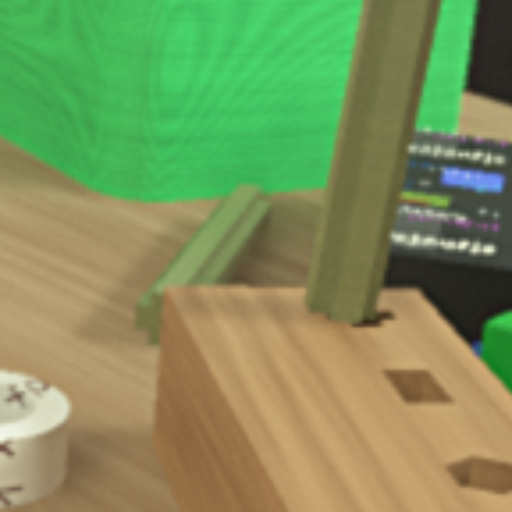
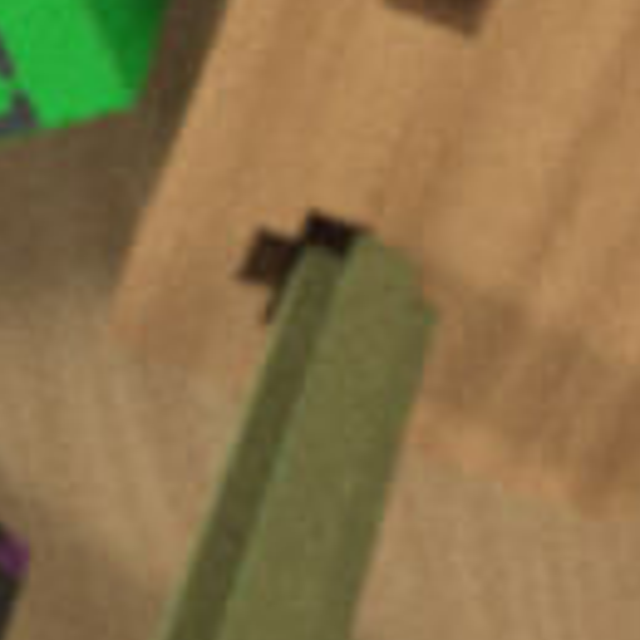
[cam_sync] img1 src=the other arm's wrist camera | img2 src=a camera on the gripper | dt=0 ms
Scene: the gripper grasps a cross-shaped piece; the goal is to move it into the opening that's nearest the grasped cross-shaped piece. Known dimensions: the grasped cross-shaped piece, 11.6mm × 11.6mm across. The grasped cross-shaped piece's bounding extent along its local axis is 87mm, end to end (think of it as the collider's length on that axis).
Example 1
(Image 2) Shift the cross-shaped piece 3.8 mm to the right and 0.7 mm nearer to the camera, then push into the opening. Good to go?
Not yet. That move goes the wrong way. Swing the cross-shaped piece's tail end 4.6 degrees to the right, pivoting on its tip. Twist it 4.2 degrees anticlockwise, as seen from its tail end. Move the cross-shaped piece 3.8 mm to the left and 0.7 mm nearer to the camera. Then slide it straight in.
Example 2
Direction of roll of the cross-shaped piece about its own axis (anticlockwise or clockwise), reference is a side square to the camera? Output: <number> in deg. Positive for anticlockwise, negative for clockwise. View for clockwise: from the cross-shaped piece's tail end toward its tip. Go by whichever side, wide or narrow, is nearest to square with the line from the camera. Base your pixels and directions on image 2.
-9.2
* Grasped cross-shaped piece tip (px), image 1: (338, 310)
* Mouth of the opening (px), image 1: (360, 314)
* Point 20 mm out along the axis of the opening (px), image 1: (374, 202)
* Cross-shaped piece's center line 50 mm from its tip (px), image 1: (398, 20)
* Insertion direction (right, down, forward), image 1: [-0.11, 0.91, 0.40]
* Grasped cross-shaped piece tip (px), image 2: (362, 300)
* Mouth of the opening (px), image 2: (317, 279)
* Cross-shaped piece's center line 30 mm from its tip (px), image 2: (289, 523)
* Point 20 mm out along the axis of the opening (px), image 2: (287, 428)
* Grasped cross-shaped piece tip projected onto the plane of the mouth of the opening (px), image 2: (362, 295)
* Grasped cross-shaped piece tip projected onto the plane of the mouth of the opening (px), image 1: (338, 313)
